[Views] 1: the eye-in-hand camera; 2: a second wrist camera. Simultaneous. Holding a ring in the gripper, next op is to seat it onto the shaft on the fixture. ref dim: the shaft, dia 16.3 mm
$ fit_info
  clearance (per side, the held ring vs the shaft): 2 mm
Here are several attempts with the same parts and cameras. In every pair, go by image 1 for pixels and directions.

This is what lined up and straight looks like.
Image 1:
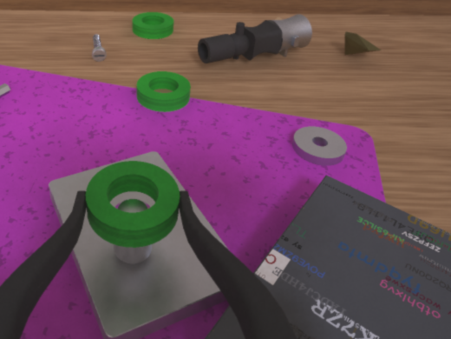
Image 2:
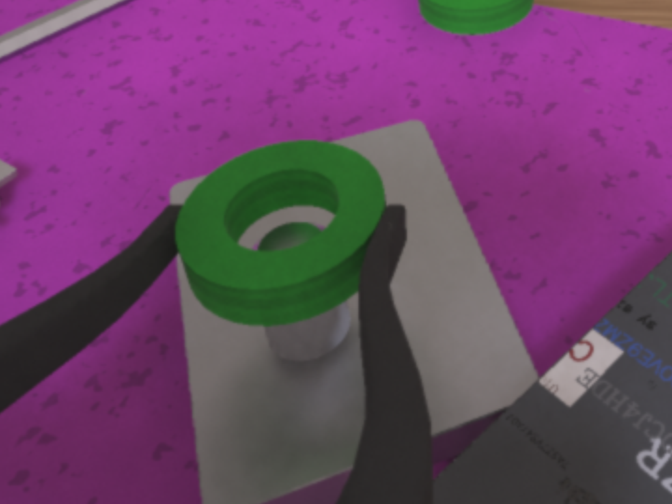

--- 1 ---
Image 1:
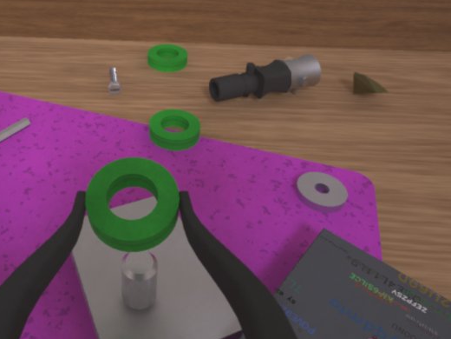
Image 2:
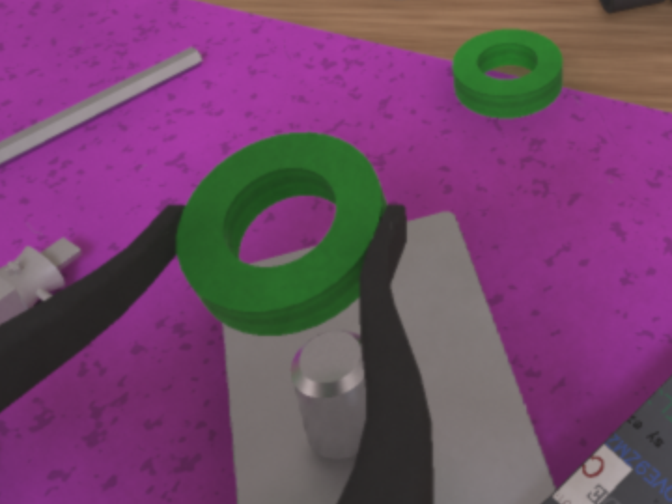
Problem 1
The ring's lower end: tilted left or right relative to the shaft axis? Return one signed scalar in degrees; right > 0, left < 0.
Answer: 3
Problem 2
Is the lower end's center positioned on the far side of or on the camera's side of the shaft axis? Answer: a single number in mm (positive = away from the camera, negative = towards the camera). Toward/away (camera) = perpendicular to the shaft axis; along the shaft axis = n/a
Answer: 1.3
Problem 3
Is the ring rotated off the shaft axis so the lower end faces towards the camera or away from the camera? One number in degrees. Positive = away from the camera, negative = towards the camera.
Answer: 13
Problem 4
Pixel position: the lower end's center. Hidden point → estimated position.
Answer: (133, 208)
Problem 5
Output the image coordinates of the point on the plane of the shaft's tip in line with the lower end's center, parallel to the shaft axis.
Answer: (133, 258)

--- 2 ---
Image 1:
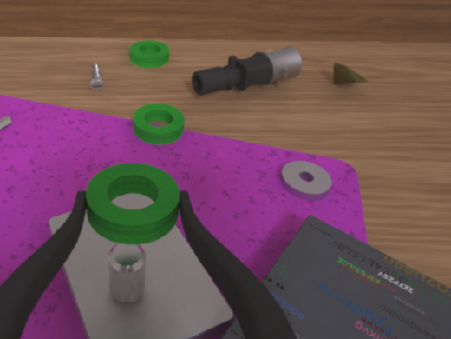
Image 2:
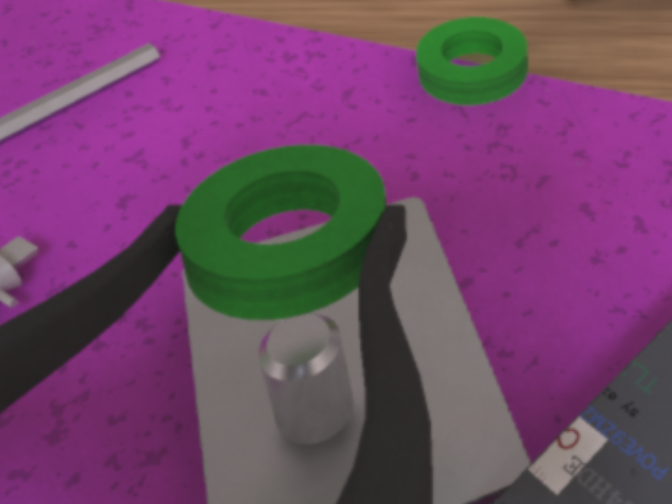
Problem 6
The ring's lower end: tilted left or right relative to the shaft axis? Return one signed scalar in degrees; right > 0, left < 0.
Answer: 0
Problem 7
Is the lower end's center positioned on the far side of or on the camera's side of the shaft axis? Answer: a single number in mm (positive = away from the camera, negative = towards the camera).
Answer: -0.1
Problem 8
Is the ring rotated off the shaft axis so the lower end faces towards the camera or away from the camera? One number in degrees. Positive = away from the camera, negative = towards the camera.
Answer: -5
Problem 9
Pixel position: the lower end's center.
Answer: (132, 210)
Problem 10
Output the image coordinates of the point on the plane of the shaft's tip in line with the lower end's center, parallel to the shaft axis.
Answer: (132, 253)
